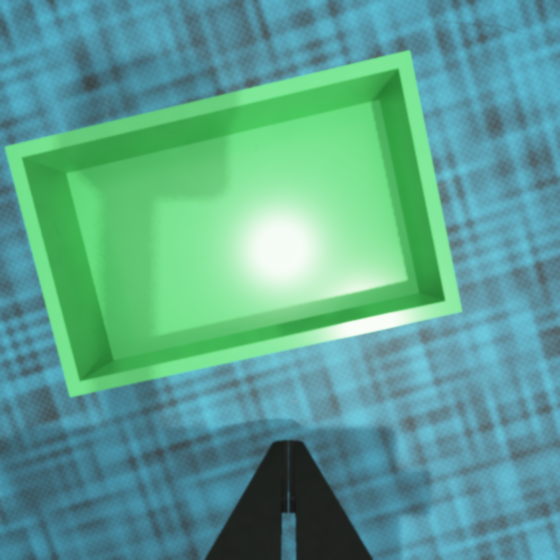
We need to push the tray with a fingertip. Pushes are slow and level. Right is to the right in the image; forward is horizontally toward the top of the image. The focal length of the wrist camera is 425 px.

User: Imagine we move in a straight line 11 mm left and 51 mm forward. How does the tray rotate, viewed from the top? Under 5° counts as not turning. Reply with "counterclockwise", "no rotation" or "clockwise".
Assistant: no rotation

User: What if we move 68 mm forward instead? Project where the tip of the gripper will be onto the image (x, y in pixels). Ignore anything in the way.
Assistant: (288, 244)

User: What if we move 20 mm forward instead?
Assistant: (288, 388)

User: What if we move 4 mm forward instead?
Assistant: (288, 434)

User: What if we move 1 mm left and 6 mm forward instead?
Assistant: (286, 429)

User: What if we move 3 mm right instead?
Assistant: (295, 446)
